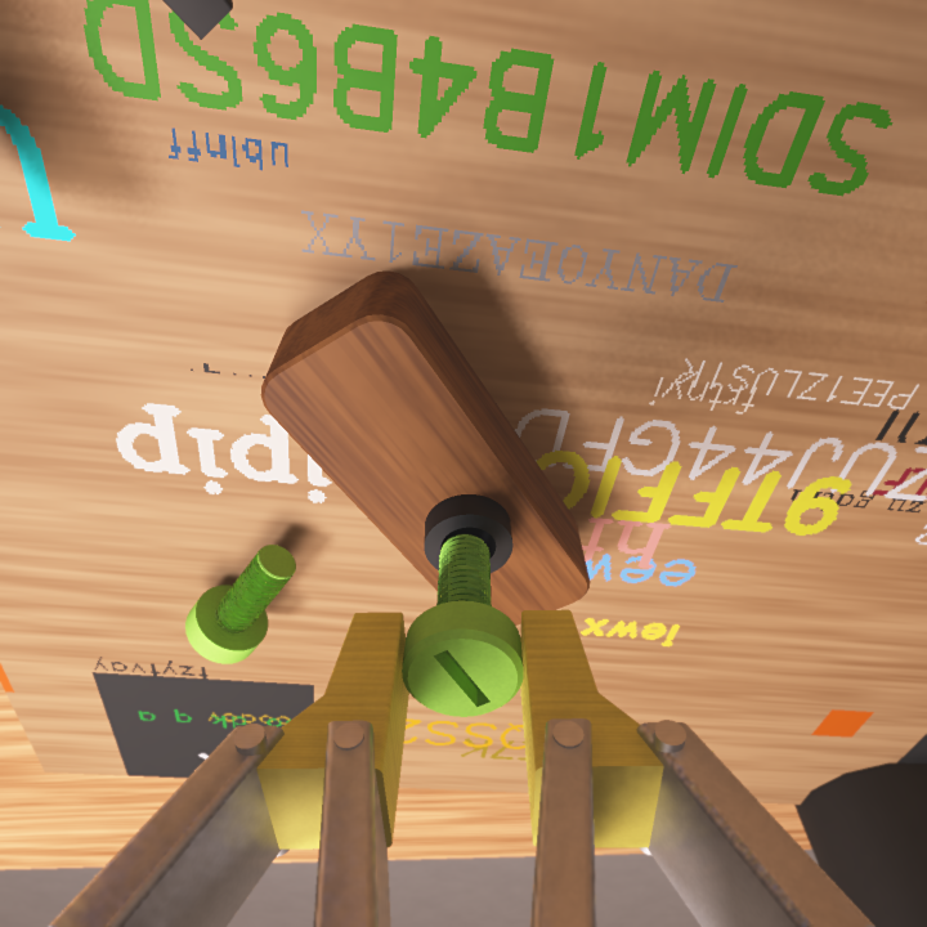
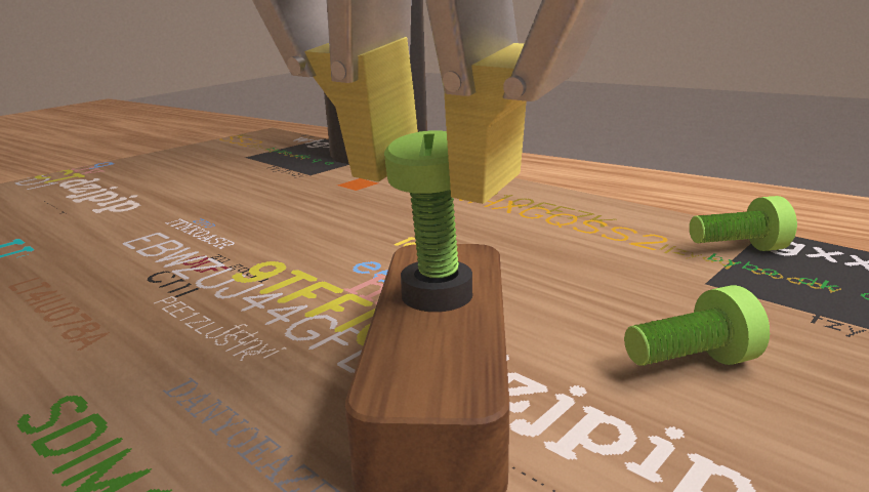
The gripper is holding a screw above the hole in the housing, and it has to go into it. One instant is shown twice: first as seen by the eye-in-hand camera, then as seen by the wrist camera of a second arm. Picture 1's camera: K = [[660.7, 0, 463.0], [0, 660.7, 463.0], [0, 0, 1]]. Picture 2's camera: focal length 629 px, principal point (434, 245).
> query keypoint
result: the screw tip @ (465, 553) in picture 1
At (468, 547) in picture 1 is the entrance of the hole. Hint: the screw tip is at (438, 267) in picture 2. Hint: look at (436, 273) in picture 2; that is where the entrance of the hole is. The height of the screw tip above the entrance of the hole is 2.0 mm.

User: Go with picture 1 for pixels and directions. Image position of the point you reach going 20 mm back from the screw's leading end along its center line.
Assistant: (463, 611)
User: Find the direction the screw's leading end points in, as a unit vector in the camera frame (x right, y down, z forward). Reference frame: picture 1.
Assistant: [0.01, -0.49, 0.87]
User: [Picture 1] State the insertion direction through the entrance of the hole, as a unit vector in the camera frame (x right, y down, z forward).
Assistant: [-0.02, -0.61, 0.79]
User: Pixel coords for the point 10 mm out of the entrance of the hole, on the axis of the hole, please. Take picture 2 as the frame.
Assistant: (435, 241)
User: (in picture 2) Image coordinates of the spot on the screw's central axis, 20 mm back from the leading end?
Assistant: (432, 206)
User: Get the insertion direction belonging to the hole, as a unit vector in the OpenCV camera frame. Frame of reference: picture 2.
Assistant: [0.03, 0.92, 0.38]
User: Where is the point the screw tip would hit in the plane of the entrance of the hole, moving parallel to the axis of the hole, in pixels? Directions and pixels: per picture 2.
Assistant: (438, 274)
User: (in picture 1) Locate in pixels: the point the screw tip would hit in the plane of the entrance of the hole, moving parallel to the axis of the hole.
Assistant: (464, 547)
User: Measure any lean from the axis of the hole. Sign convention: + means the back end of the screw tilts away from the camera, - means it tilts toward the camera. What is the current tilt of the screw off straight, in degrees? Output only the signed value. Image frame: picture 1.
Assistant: -8.0
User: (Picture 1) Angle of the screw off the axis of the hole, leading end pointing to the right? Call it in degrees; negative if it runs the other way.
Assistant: +1.8
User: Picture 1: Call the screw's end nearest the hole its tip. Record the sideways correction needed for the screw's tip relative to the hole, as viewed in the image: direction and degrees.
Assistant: Left, 1.8°
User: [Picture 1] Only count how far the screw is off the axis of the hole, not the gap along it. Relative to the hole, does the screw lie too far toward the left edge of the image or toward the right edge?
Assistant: It lies too far toward the left edge.
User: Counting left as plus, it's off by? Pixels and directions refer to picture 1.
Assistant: 0.9 mm
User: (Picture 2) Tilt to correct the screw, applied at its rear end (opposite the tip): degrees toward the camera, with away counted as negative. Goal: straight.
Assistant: -7.7°
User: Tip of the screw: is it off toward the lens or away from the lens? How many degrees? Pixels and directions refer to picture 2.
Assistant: Away from the lens, 7.7°
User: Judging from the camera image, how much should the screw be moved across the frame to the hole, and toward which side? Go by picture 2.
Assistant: 0.7 mm toward the left
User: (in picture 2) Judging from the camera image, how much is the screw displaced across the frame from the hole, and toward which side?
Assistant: 0.7 mm toward the right
